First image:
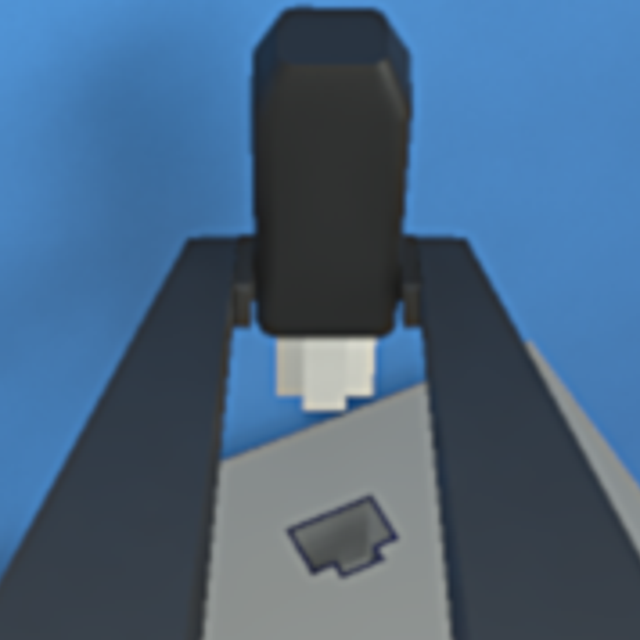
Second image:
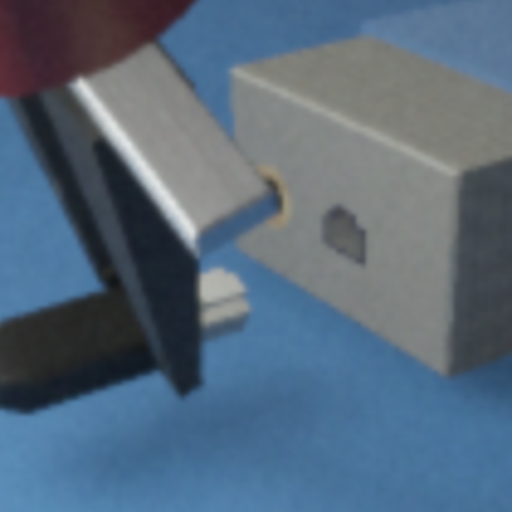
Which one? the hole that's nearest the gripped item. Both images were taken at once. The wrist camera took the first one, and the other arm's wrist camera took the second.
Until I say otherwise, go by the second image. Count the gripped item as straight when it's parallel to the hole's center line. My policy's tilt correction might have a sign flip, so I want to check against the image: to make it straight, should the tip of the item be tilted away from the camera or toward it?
The tip should be tilted toward the camera.
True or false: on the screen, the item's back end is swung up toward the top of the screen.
True
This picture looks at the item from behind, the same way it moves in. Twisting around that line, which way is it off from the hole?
Clockwise.
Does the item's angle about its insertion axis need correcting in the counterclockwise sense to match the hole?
Yes.
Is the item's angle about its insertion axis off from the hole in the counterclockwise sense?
No.
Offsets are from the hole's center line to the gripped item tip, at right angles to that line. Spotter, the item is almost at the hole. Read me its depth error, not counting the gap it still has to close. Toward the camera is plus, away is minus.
-3 mm
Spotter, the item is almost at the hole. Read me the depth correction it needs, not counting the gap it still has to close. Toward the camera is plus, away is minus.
+3 mm
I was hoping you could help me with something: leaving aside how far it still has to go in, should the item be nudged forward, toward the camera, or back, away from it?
forward
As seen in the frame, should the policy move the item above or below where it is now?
Above
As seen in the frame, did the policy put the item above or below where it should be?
Below
